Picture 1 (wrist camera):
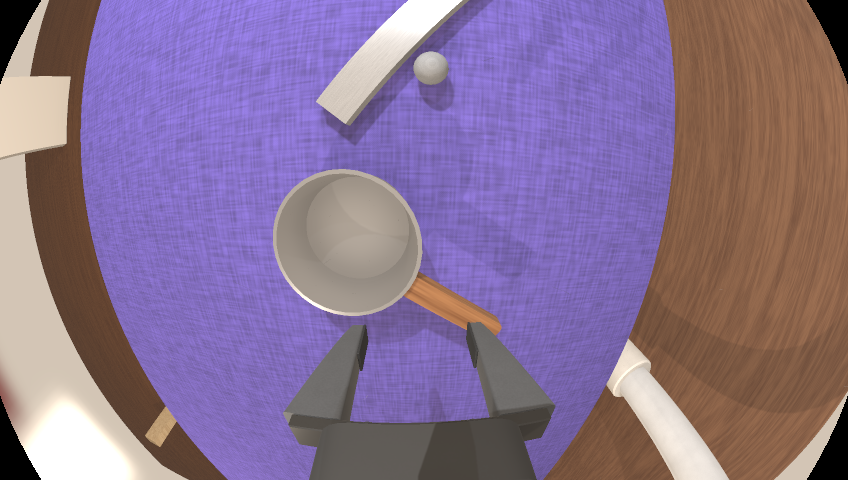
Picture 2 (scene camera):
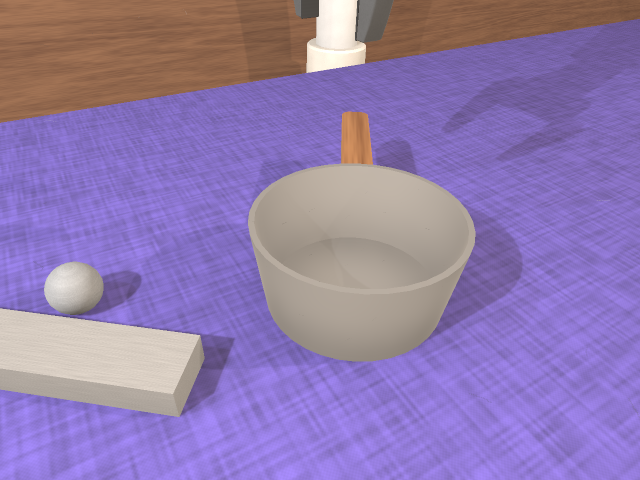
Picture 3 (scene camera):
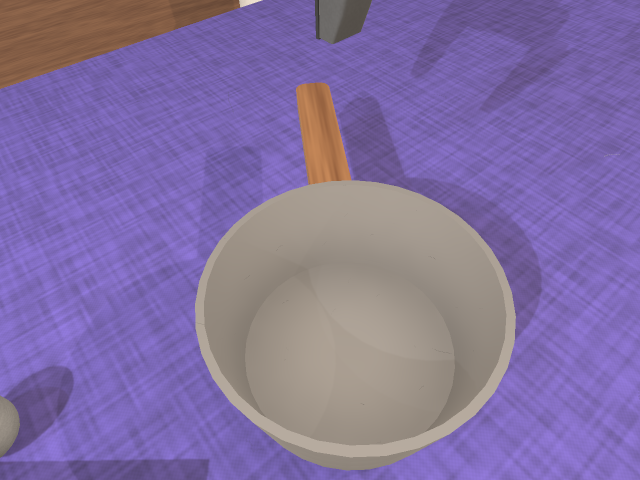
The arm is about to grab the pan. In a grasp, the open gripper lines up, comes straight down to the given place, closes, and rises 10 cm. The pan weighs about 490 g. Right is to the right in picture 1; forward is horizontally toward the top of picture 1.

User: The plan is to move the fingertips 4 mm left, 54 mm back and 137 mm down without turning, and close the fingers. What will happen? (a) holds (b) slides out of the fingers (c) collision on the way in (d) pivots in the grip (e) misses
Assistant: c

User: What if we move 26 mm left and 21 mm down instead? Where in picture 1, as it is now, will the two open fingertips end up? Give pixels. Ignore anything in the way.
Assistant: (331, 311) and (418, 311)

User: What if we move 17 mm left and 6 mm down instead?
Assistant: (339, 325) and (434, 325)

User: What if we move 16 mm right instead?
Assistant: (395, 333) and (494, 328)

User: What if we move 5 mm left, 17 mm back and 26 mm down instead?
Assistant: (368, 330) and (451, 328)

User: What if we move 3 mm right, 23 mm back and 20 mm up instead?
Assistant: (372, 387) and (474, 384)

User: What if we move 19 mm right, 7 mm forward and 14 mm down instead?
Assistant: (403, 308) and (495, 304)

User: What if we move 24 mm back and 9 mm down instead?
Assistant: (372, 355) and (460, 352)

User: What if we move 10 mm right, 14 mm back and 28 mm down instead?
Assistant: (390, 324) and (472, 321)
